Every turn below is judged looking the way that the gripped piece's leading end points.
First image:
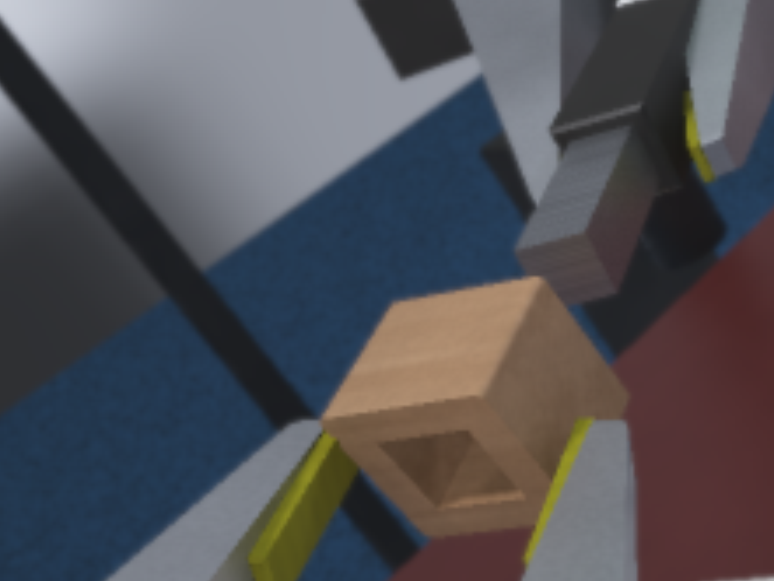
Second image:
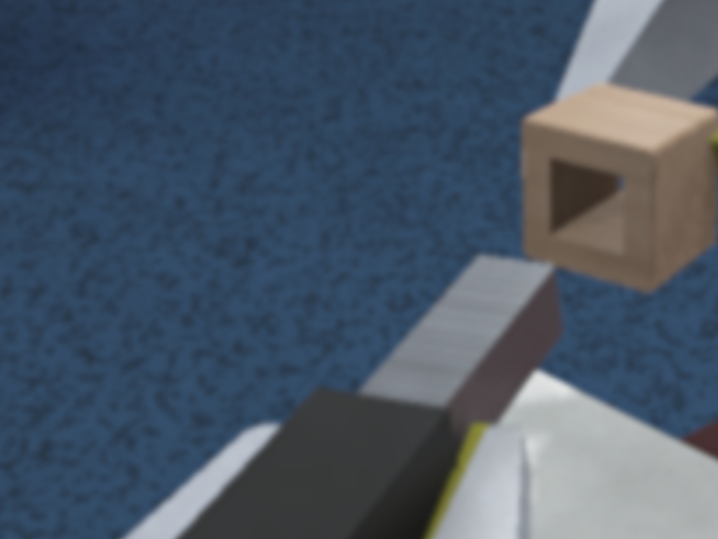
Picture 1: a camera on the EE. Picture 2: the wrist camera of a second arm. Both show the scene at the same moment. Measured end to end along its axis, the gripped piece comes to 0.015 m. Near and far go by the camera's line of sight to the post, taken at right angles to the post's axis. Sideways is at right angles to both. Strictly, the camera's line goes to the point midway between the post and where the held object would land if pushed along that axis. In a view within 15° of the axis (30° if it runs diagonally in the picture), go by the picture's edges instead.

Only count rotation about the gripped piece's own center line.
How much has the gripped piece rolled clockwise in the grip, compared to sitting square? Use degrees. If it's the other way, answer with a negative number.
-20
